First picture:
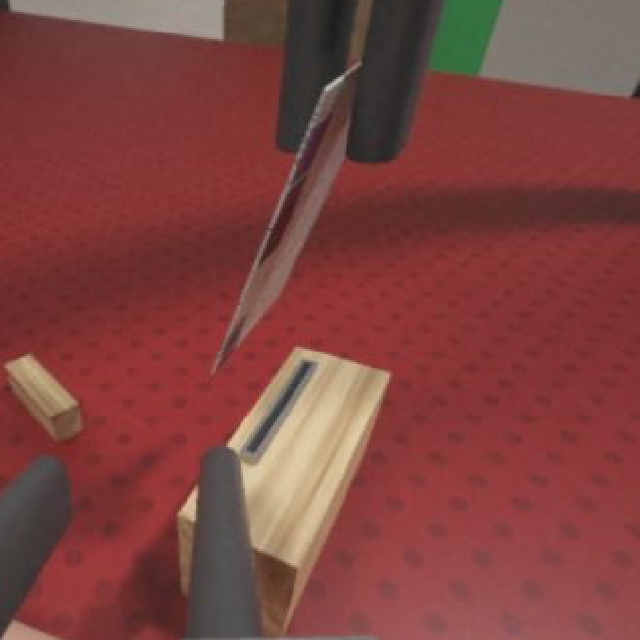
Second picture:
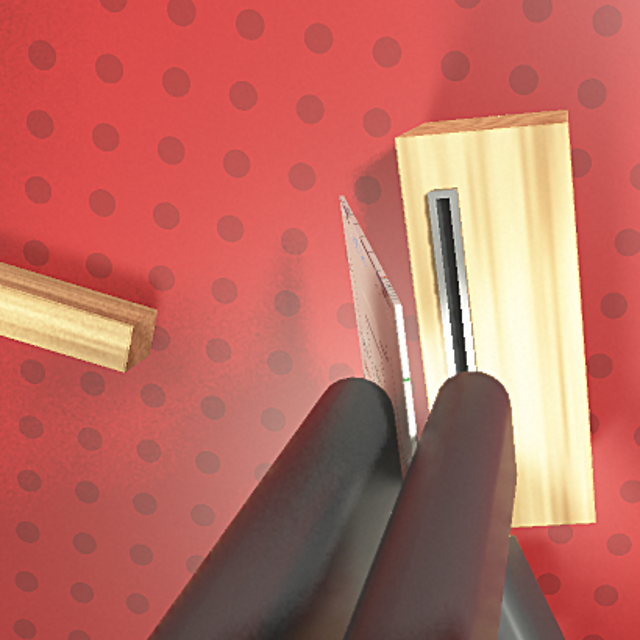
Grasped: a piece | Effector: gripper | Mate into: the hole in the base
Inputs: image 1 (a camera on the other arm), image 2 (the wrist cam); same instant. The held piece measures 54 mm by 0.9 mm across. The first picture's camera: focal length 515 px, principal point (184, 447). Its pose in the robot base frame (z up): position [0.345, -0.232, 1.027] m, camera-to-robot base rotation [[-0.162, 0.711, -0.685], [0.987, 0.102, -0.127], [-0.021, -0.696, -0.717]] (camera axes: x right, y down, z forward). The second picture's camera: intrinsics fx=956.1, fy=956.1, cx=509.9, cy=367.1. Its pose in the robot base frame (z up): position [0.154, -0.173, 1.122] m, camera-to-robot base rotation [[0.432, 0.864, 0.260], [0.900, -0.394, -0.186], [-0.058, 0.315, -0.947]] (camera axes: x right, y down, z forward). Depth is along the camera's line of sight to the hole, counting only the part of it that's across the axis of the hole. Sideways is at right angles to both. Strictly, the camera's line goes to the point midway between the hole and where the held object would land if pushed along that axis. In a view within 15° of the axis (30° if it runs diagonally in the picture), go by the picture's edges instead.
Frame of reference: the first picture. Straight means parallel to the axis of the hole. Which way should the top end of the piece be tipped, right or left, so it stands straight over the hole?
It should be tipped left.
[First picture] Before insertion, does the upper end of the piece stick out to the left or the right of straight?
right
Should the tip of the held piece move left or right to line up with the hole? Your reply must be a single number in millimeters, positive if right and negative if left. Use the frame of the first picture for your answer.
15.2
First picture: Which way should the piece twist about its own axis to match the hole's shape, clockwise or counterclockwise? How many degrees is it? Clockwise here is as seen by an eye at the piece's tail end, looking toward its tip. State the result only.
counterclockwise, 1°
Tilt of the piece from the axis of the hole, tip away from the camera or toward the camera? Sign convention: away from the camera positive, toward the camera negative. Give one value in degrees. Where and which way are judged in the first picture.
9
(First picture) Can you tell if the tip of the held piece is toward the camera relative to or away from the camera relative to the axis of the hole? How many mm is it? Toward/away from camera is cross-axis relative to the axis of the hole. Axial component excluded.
away, 12.3 mm
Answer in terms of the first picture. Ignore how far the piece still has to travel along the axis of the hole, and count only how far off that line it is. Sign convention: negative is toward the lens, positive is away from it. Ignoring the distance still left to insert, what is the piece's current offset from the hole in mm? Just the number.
12.3
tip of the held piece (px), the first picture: (248, 331)
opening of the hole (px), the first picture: (282, 403)
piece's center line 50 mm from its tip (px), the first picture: (304, 204)
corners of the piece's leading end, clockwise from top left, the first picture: (276, 295), (278, 297), (215, 373), (212, 371)
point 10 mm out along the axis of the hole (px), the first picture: (285, 381)
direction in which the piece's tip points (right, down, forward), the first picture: [-0.21, 0.53, 0.82]
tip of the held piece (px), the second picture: (358, 318)
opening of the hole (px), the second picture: (455, 315)
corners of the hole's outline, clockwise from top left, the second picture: (435, 198), (449, 197), (474, 423), (461, 424)
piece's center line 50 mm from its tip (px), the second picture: (387, 399)
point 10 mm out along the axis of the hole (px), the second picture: (450, 326)
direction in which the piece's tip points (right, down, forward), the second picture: [-0.25, -0.33, 0.91]
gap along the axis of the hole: 21.5 mm
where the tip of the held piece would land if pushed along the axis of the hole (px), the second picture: (376, 294)
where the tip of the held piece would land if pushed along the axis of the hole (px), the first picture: (244, 378)
